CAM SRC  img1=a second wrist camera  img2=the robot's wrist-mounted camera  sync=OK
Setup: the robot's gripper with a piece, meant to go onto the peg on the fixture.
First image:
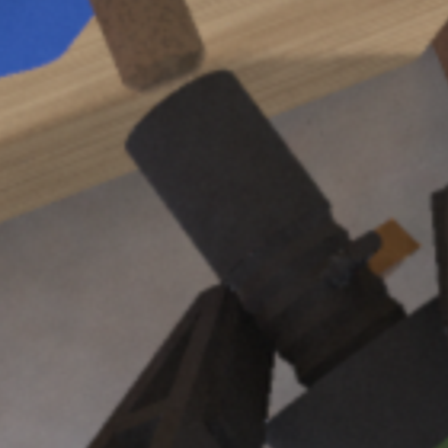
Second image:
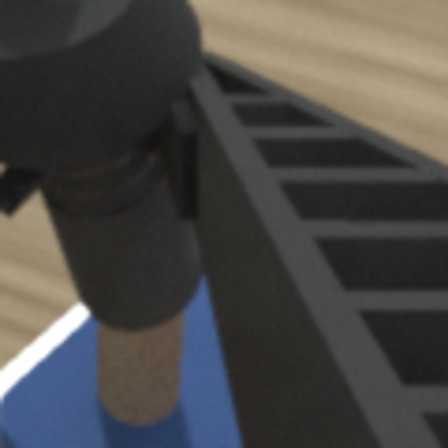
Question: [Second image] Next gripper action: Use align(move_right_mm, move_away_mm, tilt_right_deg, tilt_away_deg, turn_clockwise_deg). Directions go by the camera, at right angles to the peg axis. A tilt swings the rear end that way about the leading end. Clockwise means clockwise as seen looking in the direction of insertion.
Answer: align(0.5, 4.5, 14, 2, 0)
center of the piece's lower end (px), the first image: [178, 110]
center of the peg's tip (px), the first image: [170, 80]
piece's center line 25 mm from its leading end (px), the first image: [294, 268]
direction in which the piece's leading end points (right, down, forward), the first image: [-0.59, -0.80, 0.12]
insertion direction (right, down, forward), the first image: [-0.38, -0.92, 0.04]
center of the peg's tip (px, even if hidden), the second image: [143, 272]
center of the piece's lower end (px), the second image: [139, 274]
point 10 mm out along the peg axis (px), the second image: [146, 218]
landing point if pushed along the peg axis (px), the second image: [138, 300]
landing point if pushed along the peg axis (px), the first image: [163, 74]
